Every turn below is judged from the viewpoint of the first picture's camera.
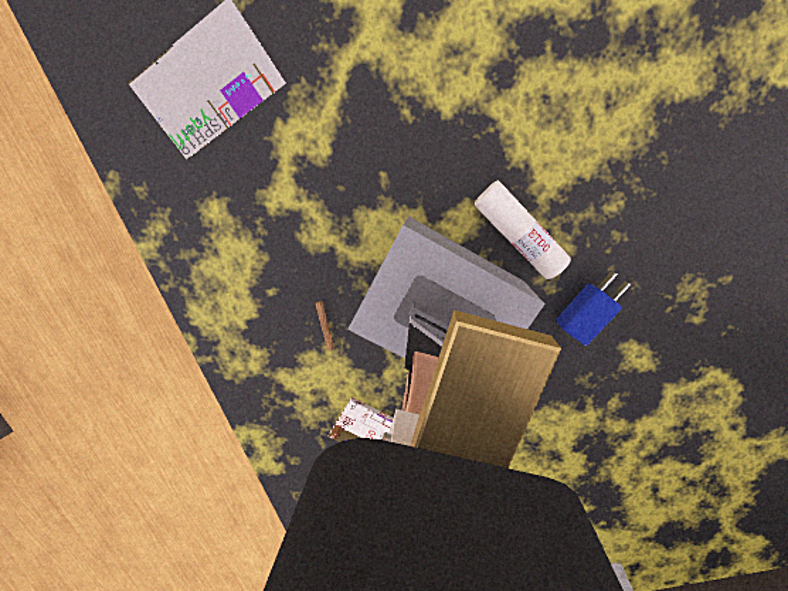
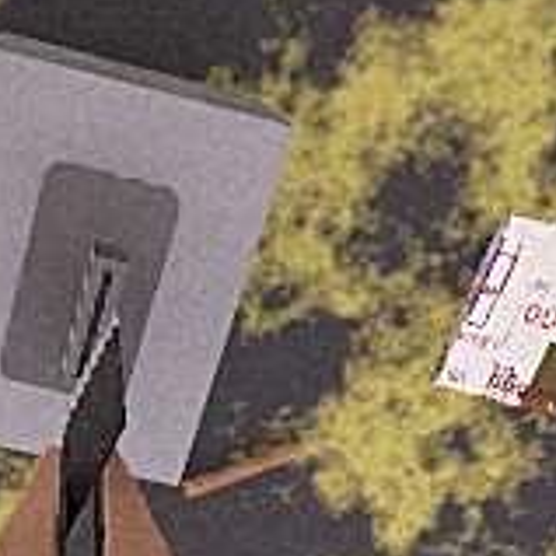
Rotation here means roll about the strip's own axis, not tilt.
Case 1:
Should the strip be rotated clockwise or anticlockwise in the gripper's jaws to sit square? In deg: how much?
23° anticlockwise

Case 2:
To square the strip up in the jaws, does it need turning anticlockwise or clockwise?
anticlockwise
